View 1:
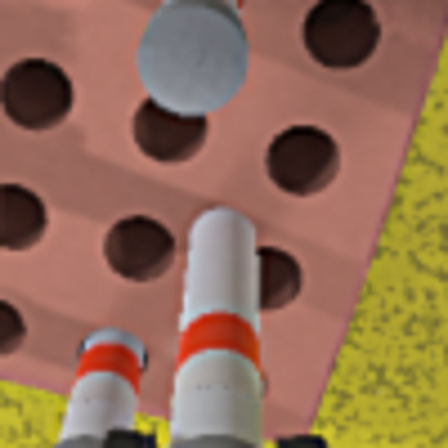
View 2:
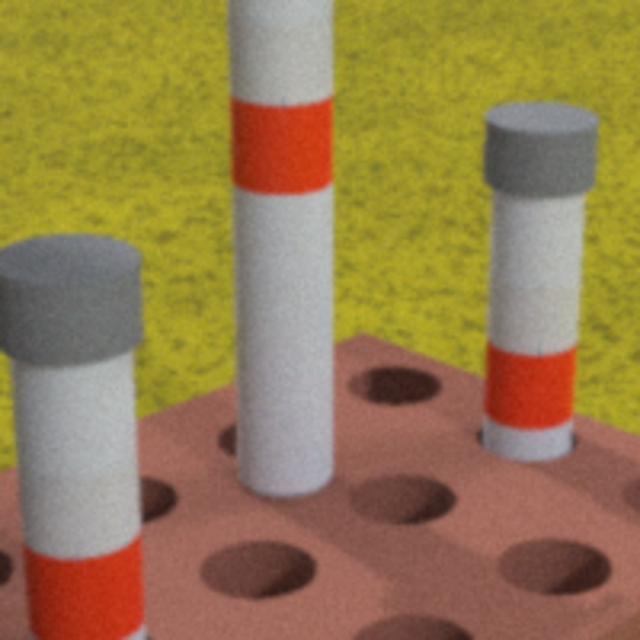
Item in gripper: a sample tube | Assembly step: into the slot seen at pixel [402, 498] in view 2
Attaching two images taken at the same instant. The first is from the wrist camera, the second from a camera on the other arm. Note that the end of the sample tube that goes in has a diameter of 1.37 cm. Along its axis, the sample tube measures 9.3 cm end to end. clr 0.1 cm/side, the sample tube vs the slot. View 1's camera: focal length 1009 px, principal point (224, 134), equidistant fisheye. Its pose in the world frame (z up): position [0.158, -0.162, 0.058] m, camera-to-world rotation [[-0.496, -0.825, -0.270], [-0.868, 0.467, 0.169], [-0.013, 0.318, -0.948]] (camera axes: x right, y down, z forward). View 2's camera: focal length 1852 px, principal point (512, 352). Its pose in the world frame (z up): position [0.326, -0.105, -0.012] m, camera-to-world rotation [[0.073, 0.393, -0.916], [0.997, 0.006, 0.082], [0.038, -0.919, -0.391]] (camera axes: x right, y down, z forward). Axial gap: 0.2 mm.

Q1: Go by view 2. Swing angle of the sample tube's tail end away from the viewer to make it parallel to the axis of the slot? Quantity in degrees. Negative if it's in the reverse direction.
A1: 0.0
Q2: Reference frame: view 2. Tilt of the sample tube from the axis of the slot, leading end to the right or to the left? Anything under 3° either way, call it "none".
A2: none
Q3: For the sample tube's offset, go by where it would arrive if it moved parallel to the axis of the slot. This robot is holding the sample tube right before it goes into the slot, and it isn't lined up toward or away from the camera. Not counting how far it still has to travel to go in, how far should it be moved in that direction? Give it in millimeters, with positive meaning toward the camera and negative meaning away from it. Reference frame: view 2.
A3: +6.2 mm
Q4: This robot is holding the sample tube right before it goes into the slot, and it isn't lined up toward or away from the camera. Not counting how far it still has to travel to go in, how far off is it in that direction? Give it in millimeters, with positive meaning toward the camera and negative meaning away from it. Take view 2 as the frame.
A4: -6.2 mm
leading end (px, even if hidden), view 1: (223, 236)
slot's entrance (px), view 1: (139, 249)
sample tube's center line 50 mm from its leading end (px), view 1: (219, 359)
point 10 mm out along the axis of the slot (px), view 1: (135, 269)
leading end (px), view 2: (285, 478)
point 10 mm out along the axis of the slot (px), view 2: (404, 436)
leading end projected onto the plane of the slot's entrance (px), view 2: (285, 479)
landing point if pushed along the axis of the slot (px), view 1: (223, 236)
